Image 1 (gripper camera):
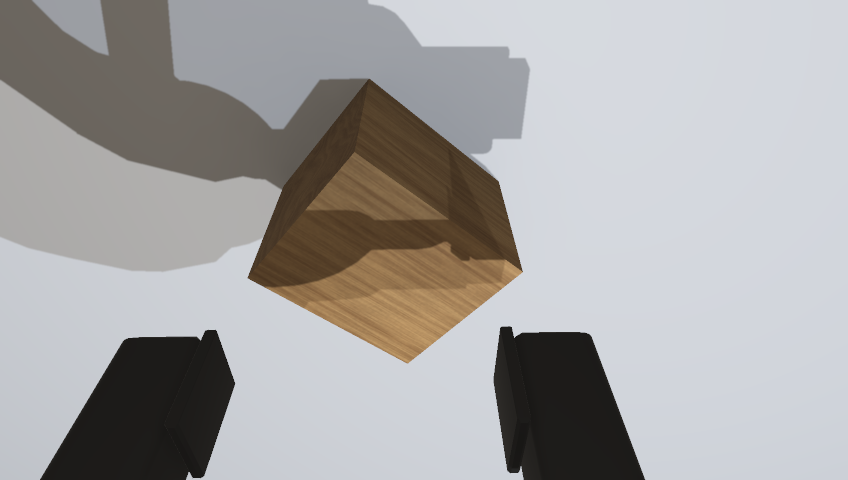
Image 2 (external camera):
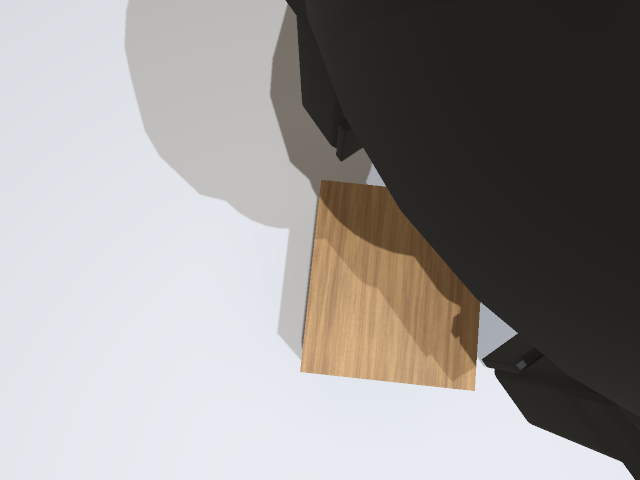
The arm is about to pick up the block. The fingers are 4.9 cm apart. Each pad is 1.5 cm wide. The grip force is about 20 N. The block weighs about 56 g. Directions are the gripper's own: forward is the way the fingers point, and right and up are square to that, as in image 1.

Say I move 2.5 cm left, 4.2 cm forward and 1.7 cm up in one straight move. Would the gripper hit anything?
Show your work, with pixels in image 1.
Path of the gripper's tip: (362, 355) to (261, 163)
Height above the table: 7.4 cm to 3.2 cm
After 3.8 cm, a finger hits the block at (397, 182).
Answer: Yes
